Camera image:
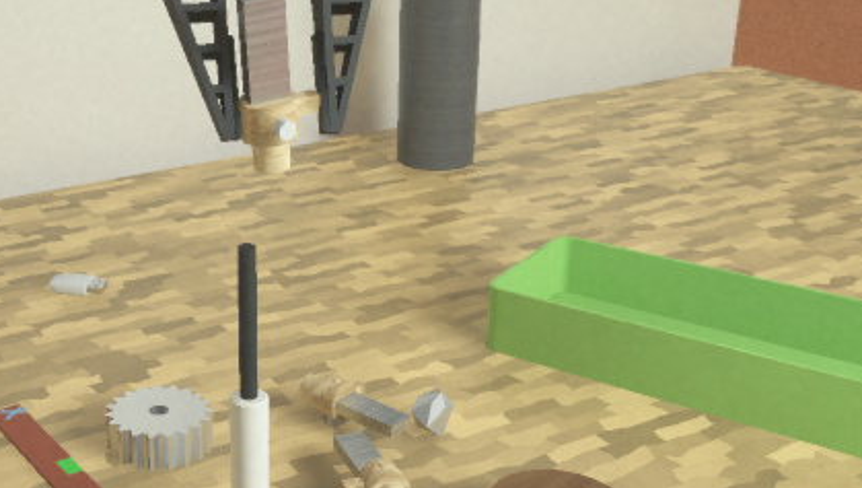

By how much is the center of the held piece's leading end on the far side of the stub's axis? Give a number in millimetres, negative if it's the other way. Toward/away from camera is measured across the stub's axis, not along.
2.1
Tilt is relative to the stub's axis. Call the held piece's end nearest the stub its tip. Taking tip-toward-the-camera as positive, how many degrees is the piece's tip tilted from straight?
-6 degrees
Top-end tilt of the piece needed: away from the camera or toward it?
The top end needs tilting 6° away from the camera.
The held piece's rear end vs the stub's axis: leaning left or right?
left
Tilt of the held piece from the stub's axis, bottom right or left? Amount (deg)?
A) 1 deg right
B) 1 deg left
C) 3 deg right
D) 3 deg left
C
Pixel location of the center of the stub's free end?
(246, 246)
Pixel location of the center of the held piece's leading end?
(272, 167)
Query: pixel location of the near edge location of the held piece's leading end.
(272, 174)
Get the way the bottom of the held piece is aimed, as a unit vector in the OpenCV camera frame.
[0.10, 0.89, 0.45]
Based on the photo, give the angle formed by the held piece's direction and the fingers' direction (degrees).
30 deg
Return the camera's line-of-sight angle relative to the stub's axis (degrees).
69 deg
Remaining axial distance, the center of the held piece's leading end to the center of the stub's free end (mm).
25.6 mm
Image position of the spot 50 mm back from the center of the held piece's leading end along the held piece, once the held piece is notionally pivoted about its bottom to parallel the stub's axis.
(271, 6)
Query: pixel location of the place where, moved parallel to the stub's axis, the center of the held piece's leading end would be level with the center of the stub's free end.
(272, 244)
